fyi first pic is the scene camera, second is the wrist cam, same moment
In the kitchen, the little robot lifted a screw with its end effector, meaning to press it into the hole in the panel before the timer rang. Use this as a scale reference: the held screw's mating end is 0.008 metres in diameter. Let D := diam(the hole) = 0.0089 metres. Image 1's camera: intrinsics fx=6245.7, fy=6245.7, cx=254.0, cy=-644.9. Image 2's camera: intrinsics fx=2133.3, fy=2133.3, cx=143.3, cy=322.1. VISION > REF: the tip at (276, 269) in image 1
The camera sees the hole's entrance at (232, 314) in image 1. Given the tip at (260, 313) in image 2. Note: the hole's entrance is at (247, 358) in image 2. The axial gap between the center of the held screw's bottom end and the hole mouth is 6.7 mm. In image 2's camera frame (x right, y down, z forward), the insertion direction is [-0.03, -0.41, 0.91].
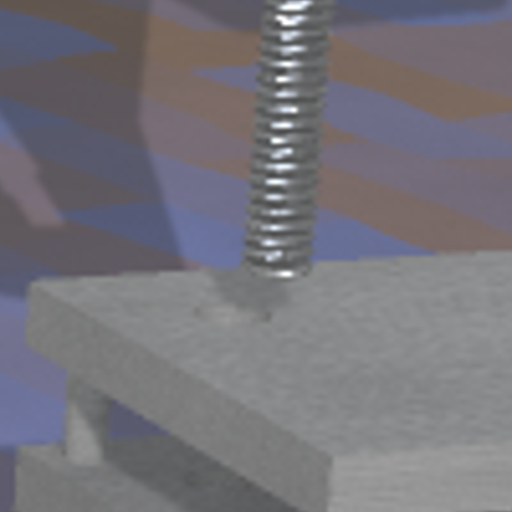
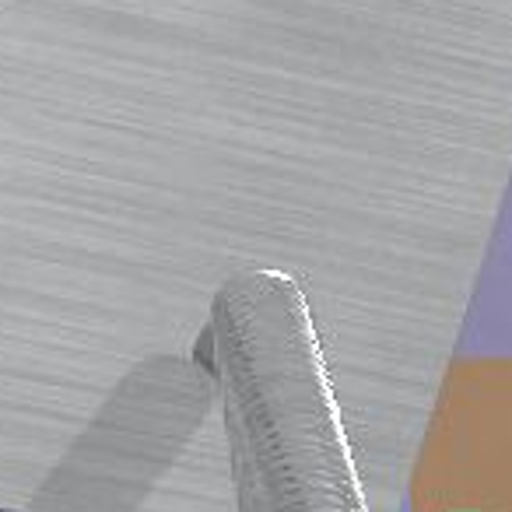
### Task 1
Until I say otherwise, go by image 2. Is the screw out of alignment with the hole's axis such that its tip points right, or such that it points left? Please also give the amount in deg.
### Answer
0 degrees
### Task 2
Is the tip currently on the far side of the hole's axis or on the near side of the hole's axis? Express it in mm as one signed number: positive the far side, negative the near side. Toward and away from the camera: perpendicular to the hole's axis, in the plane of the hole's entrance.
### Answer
-6.7
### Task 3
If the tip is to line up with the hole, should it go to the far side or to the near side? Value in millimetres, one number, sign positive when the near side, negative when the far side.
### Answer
-6.7
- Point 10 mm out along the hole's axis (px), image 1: (238, 224)
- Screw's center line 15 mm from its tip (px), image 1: (287, 133)
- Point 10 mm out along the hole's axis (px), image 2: (257, 414)
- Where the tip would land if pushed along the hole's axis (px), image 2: (253, 279)
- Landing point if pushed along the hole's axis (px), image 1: (272, 329)
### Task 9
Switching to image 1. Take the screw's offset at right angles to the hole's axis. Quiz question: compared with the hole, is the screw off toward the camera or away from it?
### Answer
Toward it
